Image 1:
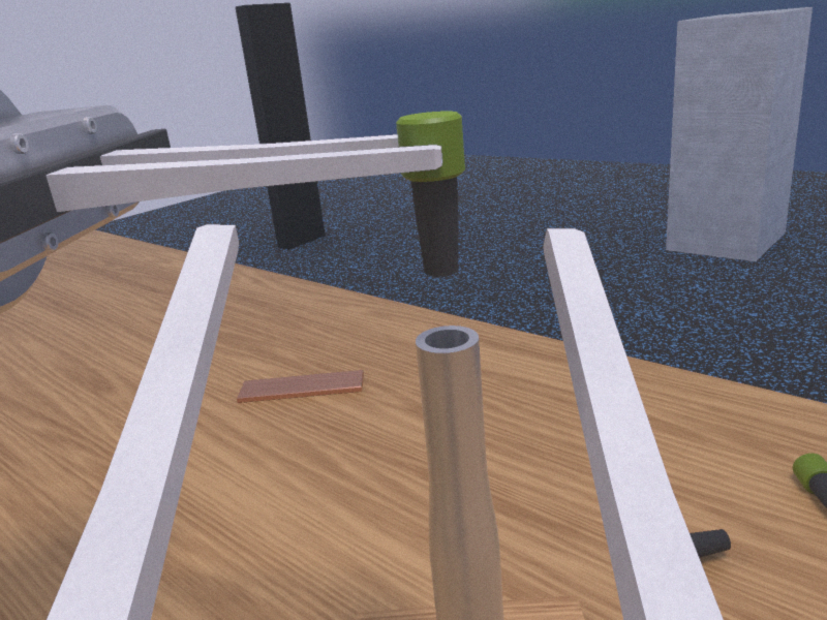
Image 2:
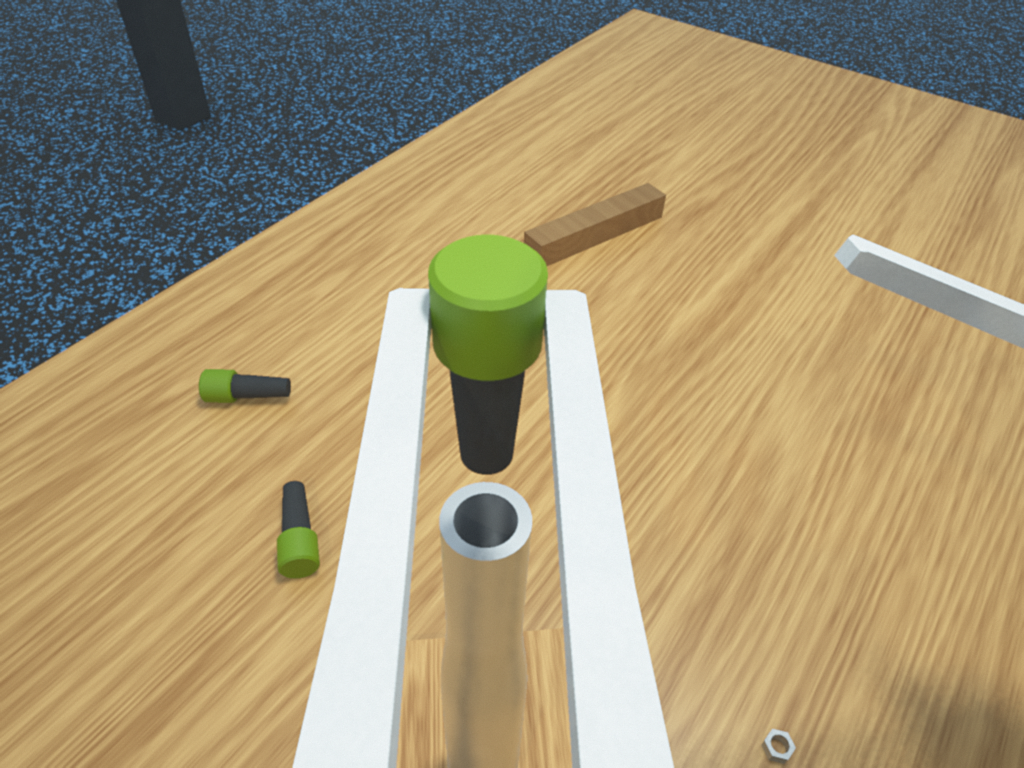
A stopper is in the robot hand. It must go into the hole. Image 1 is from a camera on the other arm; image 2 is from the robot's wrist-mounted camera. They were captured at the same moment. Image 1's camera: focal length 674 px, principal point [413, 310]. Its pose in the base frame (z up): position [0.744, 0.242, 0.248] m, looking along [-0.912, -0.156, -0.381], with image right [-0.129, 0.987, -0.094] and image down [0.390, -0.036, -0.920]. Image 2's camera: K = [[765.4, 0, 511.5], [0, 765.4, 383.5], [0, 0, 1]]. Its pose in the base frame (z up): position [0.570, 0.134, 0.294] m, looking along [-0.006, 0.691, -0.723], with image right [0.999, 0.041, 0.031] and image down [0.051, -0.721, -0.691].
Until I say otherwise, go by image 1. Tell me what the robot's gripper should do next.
It's lined up and straight, so slide it straight in.
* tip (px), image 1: [441, 270]
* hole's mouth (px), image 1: [446, 338]
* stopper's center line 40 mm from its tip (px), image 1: [429, 125]
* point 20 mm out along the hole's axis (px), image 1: [441, 274]
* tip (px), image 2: [486, 453]
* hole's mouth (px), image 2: [485, 519]
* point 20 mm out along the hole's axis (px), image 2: [486, 458]
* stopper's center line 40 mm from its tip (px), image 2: [488, 279]
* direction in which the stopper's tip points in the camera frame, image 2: [-0.03, 0.69, 0.72]
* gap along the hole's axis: 21.2 mm
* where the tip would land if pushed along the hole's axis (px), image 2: [485, 519]
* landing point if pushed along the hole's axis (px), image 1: [447, 338]
